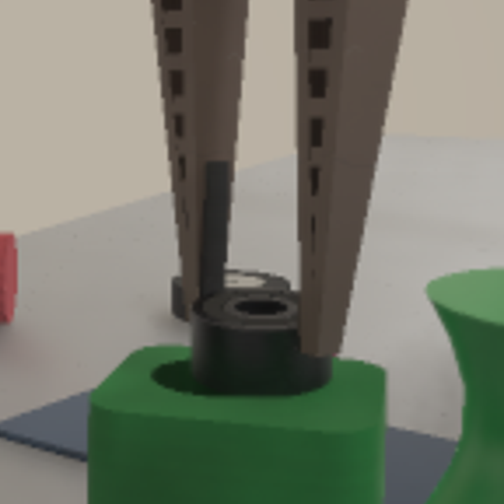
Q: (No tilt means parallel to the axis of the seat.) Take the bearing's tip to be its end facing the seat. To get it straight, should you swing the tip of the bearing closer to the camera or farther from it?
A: closer

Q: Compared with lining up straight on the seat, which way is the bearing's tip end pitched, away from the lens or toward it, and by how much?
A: Away from the lens, 5°

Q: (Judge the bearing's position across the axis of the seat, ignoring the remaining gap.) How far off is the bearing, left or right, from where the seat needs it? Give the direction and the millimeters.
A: 7.2 mm right

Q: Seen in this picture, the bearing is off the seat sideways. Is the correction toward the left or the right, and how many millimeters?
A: Toward the left, 7.2 mm

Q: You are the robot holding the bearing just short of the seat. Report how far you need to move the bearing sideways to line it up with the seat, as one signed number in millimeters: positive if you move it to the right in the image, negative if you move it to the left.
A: -7.2 mm
